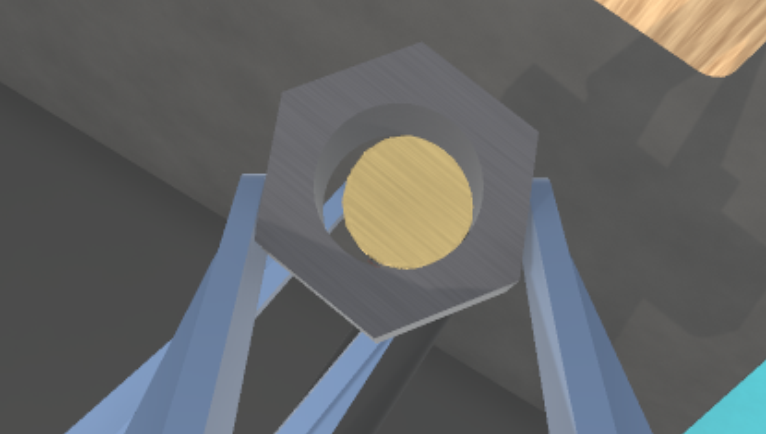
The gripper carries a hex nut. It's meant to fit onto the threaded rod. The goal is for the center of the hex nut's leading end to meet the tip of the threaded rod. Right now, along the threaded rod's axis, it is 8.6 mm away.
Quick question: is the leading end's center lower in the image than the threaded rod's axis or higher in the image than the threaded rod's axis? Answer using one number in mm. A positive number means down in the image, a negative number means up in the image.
+1.5
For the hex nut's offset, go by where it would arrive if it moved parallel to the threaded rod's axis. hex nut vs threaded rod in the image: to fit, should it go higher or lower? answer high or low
high
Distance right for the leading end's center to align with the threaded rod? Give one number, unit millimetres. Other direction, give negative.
+1.9
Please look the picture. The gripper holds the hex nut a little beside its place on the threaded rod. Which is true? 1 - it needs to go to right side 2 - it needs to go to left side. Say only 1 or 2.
1
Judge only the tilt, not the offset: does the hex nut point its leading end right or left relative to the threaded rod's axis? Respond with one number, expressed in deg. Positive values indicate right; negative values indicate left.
+1
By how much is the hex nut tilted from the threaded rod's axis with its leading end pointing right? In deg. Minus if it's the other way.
+1
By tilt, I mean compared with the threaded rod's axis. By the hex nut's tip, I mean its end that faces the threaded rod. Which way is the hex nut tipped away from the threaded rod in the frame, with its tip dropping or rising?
dropping
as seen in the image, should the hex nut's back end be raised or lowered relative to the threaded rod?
it should be lowered.
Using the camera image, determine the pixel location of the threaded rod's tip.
(410, 200)
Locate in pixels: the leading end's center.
(398, 207)
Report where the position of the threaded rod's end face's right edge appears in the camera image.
(471, 201)
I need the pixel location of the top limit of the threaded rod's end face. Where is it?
(410, 139)
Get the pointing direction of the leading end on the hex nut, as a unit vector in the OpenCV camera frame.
[-0.05, 0.23, 0.97]
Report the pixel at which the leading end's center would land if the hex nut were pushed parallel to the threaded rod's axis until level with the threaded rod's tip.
(397, 211)
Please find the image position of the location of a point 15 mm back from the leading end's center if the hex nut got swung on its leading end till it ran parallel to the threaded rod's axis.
(400, 200)
